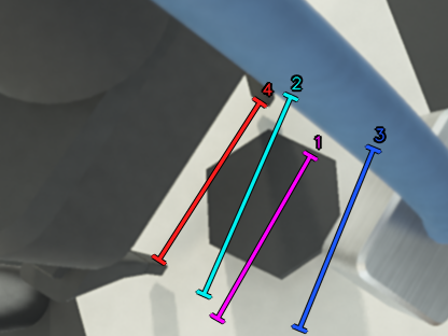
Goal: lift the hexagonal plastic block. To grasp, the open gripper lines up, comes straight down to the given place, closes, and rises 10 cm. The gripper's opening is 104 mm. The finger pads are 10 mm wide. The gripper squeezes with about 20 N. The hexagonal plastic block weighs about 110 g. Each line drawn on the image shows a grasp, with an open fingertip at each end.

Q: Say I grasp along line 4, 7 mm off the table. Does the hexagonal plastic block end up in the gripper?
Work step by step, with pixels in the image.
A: Open fingertips: (158, 259) and (259, 102)
Way in: clear.
The fingers overlap it by 28 mm from their tips.
They only catch its edge, so the first finger pushes it aside.
Answer: No.
